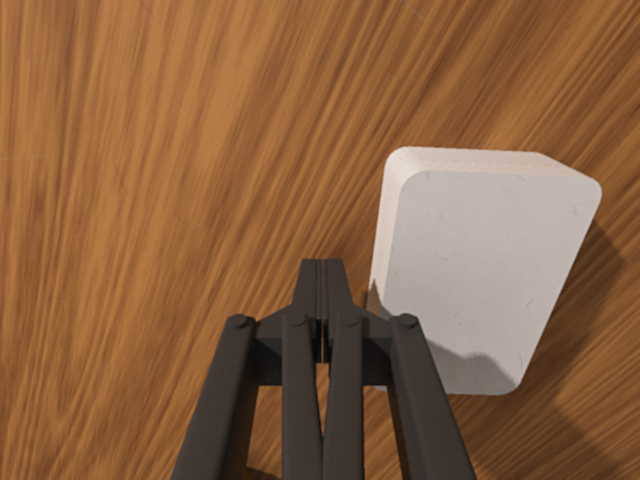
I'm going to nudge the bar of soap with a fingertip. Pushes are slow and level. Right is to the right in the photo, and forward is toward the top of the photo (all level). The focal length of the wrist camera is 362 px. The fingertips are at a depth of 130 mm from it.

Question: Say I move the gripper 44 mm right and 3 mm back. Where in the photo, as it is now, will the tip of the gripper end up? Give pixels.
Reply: (442, 287)

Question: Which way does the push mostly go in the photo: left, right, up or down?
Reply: right

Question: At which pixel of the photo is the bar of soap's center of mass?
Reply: (455, 280)

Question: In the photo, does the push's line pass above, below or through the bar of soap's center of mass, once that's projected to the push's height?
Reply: Through it

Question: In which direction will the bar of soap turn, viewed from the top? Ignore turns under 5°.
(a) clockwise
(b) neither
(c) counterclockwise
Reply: b

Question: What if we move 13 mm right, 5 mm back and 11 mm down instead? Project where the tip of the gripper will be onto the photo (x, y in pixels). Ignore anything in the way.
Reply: (356, 274)

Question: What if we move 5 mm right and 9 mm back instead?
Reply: (335, 299)
